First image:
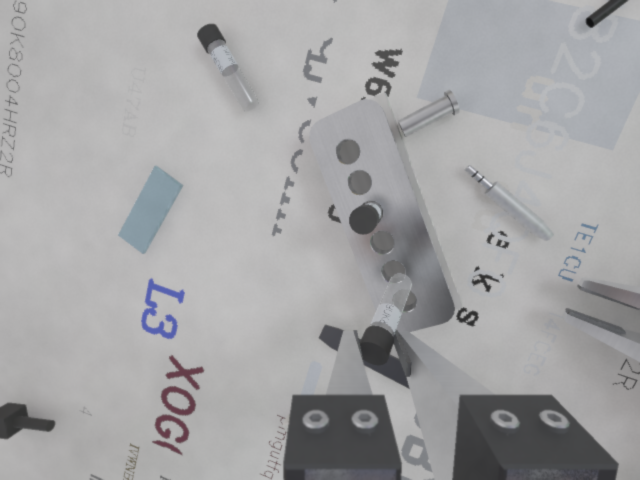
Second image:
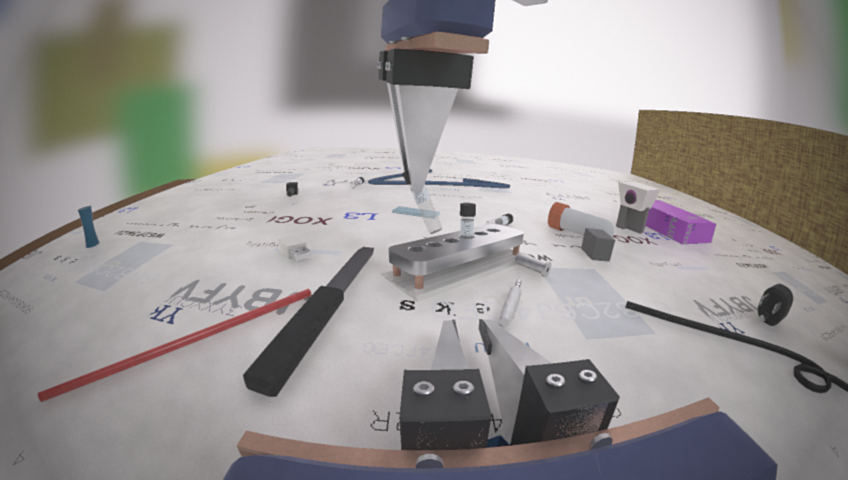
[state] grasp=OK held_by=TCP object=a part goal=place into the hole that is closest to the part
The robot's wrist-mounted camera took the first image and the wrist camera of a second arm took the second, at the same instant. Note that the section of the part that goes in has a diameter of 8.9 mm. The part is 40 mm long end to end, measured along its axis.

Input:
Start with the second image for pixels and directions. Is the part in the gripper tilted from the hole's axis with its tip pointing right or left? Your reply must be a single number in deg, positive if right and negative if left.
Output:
22.9
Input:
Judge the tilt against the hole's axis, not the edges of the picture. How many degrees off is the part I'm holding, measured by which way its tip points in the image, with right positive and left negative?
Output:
22.9°
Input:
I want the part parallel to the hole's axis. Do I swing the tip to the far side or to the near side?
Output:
far side
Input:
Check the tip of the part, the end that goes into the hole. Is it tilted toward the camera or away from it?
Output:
Toward the camera
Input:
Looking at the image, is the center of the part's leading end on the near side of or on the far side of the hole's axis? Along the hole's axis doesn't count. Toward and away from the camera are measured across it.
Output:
near side
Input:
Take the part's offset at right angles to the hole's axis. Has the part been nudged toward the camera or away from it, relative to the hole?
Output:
Toward it
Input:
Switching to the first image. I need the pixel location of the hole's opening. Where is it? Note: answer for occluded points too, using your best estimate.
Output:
[393, 272]
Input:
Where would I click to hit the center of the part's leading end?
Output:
[401, 281]
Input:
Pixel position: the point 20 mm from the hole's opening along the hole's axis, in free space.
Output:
[389, 286]
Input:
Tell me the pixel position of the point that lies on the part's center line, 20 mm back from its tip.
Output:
[388, 313]
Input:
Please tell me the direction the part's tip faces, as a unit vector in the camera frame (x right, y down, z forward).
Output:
[0.40, -0.52, 0.75]
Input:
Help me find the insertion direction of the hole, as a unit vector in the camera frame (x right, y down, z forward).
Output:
[0.26, -0.20, 0.95]
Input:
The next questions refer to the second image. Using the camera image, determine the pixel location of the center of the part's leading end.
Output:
[436, 231]
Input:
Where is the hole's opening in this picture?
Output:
[435, 244]
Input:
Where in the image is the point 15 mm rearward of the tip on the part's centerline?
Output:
[426, 208]
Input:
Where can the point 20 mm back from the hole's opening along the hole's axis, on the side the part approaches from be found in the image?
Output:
[435, 212]
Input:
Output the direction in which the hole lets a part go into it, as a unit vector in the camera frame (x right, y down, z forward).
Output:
[0.00, 0.95, 0.30]
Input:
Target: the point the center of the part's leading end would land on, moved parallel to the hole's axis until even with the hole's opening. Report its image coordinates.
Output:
[435, 246]
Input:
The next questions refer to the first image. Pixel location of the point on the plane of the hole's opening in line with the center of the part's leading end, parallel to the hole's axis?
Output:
[402, 274]
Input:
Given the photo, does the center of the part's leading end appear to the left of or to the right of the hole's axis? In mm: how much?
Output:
4.1 mm right
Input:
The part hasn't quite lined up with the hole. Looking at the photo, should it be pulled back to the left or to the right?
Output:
It should be pulled back to the left.
